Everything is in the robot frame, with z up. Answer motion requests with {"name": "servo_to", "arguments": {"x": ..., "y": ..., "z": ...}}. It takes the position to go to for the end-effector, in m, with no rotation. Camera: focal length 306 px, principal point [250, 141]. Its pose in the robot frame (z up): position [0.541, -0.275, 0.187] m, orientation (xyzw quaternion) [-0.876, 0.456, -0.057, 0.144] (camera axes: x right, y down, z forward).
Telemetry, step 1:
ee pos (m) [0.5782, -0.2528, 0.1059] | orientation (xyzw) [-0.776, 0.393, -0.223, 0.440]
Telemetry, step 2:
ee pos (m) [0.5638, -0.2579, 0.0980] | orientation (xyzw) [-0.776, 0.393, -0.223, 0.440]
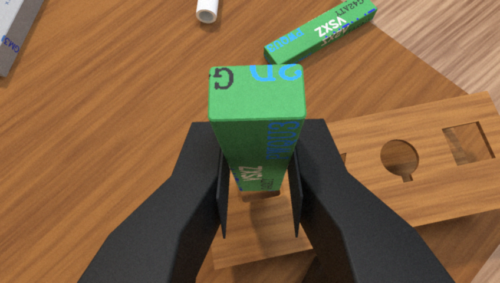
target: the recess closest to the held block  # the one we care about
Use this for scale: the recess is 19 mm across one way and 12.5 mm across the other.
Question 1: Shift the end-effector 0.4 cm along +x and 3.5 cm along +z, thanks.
{"name": "servo_to", "arguments": {"x": 0.5678, "y": -0.2579, "z": 0.1330}}
